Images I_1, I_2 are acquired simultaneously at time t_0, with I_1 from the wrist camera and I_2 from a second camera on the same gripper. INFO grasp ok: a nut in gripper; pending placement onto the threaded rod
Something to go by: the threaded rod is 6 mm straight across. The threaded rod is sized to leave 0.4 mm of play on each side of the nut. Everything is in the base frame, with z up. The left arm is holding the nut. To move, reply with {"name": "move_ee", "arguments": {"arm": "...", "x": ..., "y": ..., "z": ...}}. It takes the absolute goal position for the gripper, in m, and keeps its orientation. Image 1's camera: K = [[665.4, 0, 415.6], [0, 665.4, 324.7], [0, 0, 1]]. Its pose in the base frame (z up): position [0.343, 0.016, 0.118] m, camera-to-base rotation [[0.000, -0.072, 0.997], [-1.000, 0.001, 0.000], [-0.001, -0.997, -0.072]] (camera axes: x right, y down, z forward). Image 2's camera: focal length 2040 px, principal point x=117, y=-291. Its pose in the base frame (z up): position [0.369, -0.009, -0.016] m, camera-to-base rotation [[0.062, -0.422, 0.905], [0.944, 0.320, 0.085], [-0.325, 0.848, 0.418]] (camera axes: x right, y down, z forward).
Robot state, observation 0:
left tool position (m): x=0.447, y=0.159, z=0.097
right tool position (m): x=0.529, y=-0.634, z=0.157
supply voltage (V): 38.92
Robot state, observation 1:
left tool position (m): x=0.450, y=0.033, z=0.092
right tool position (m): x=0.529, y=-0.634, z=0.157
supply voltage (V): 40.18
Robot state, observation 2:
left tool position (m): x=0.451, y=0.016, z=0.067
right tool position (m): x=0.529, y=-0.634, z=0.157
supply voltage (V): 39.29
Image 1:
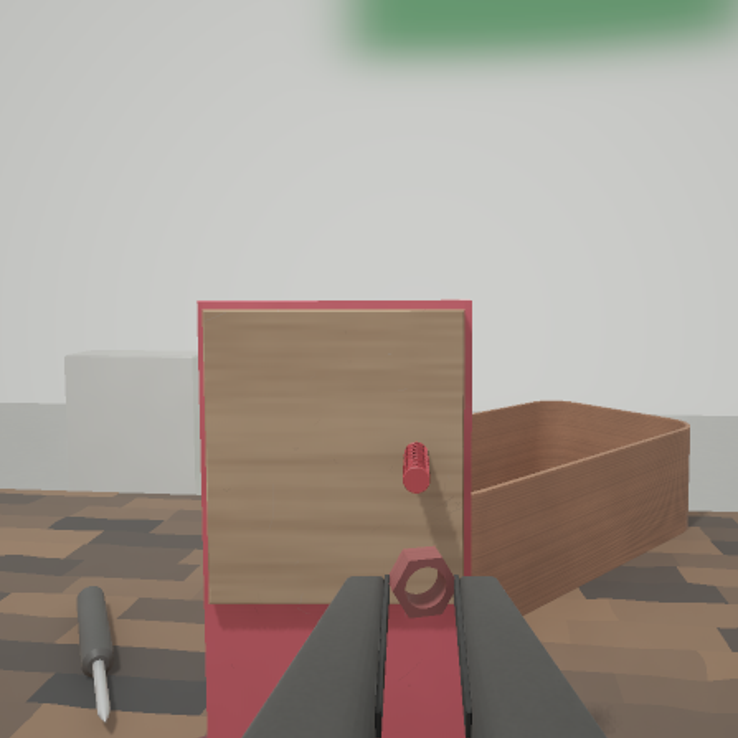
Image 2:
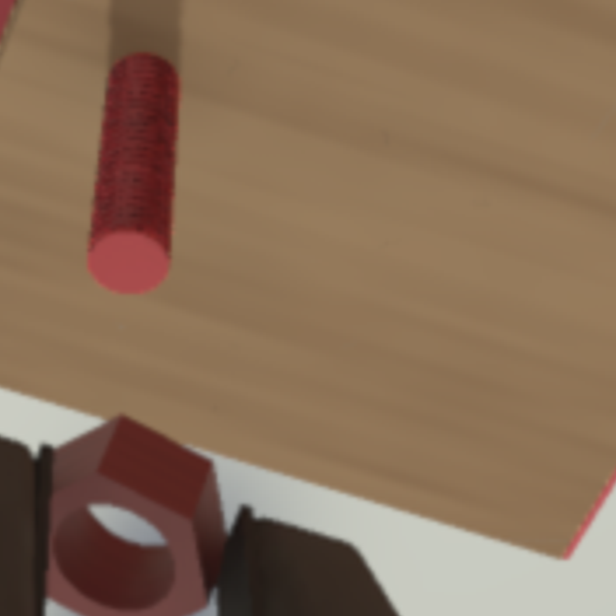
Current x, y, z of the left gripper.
x=0.451, y=0.016, z=0.067
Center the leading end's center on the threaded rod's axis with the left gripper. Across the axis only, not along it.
{"name": "move_ee", "arguments": {"arm": "left", "x": 0.451, "y": 0.016, "z": 0.075}}
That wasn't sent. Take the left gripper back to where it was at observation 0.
{"name": "move_ee", "arguments": {"arm": "left", "x": 0.447, "y": 0.159, "z": 0.097}}
